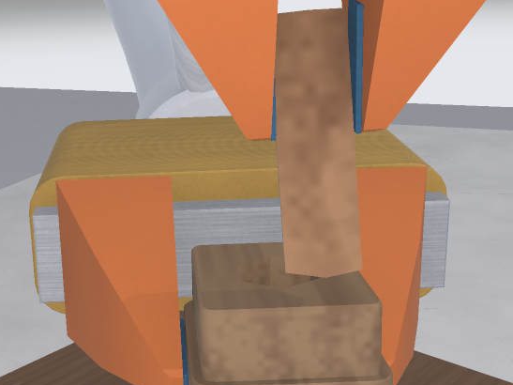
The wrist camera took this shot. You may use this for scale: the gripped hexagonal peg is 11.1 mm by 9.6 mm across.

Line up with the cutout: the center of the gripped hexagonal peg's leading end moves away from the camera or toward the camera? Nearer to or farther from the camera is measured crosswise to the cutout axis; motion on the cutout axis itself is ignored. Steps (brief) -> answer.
Leading end at (321, 265), cutout at (276, 271)
Gap along the axis ≈ 5.2 mm
Pushed straight in, it lands at (321, 302)
Its miss has a component of 29.4 px toward the camera
Scale that way ≈ 2.8 px/mm
Offset = 29.4 / 2.8 = 10.5 mm
So: away

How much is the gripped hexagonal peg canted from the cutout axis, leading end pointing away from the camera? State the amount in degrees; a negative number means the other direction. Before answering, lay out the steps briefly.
If it were straight, the gripped hexagonal peg would be seen about 69° from end-on
It's seen about 74° from end-on
Its back end leans 74 - 69 = 5° away from the camera, so its leading end points toward the camera
So: -5

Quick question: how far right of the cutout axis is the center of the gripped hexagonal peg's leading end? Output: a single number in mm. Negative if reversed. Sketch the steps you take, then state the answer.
Leading end at (321, 265), cutout at (276, 271)
Gap along the axis ≈ 5.2 mm
Pushed straight in, it lands at (321, 302)
Its miss has a component of 44.9 px right
Scale that way ≈ 7.25 px/mm
Offset = 44.9 / 7.25 = 6.2 mm
So: 6.2

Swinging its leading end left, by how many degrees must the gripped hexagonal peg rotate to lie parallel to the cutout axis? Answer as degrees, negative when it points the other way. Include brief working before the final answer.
Leading end at (321, 265)
30 mm back along its center line: (306, 36)
If it were straight, that would be at (322, 36)
The difference has a component of 14.8 px left
At about 8.06 px/mm, that's 14.8 / 8.06 = 1.8 mm
Its back end leans asin(1.8 / 30) = 3° that way, so its leading end points right
So: 3

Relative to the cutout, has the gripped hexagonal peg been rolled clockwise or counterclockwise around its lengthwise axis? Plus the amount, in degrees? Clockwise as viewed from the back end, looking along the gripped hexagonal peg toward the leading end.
8° clockwise

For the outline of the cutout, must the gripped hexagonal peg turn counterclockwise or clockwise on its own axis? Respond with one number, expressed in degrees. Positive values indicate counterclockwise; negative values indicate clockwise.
8

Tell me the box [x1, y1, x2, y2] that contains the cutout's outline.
[237, 256, 318, 287]

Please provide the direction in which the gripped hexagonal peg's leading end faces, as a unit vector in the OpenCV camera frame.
[0.08, 0.99, 0.07]

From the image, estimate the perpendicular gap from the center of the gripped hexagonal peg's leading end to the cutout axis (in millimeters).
12.2
